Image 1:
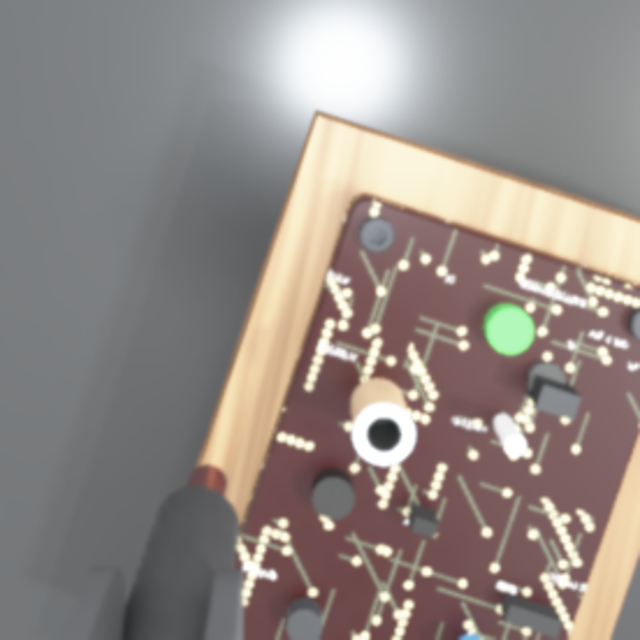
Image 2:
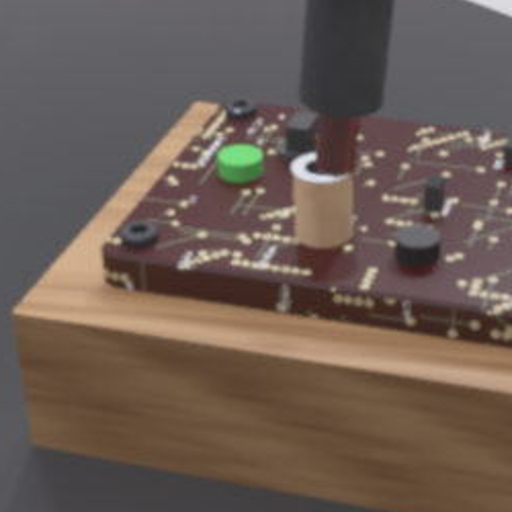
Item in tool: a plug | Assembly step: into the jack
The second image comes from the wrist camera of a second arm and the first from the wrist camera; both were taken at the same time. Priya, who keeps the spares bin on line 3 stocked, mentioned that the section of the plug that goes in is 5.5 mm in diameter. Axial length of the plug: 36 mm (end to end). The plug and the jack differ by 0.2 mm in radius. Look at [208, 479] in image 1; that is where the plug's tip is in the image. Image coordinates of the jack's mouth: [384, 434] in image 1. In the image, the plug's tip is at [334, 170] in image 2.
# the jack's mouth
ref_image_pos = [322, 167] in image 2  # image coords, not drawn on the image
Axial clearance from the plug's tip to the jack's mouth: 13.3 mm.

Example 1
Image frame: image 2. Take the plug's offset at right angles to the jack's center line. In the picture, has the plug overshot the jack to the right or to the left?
It has overshot to the right.
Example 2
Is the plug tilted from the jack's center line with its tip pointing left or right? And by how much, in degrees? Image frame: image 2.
5 deg left
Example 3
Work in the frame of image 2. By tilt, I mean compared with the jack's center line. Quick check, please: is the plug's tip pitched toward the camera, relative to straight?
No
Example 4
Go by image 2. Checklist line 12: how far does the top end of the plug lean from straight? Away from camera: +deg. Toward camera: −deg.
-2°
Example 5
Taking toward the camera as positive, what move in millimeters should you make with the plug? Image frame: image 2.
-26.2 mm
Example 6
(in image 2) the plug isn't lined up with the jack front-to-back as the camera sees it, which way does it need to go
back, away from the camera
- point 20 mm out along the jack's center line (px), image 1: [398, 496]
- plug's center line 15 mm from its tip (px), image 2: [343, 70]
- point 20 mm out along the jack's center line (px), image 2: [320, 48]
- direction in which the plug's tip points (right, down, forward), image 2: [-0.09, 0.84, 0.53]
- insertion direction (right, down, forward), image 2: [0.00, 0.86, 0.51]
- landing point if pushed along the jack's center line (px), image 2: [335, 254]
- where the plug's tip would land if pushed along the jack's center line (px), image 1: [217, 439]
